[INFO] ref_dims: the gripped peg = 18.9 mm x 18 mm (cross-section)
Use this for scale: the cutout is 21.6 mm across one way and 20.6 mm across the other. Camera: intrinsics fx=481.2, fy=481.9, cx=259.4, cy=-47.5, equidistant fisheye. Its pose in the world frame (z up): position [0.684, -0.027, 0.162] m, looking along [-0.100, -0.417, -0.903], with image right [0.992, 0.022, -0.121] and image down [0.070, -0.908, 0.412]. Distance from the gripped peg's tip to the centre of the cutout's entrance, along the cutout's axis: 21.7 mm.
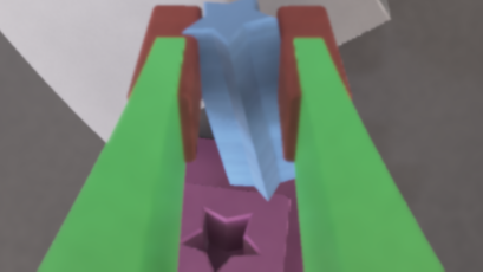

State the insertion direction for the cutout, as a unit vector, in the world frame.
[0.00, -1.00, 0.00]

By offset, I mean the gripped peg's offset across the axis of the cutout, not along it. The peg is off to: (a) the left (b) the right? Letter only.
b

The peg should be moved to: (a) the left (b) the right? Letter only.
a

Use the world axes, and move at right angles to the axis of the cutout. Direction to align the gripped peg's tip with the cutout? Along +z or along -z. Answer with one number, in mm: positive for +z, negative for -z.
9

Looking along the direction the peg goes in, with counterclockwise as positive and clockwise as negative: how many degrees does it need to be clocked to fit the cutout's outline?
-9°

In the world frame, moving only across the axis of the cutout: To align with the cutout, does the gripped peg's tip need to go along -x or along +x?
-x

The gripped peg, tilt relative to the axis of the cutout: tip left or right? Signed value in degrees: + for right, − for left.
11

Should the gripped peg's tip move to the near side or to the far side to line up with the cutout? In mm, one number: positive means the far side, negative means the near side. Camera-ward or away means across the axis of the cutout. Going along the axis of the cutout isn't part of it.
-7
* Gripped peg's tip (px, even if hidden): (266, 172)
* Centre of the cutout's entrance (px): (221, 238)
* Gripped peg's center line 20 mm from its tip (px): (253, 120)
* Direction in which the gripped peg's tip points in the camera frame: [0.16, 0.90, 0.41]
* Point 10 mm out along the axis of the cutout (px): (220, 219)
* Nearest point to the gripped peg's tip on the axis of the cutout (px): (219, 194)
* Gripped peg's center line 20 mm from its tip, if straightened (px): (269, 119)
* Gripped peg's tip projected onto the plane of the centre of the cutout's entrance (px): (264, 217)
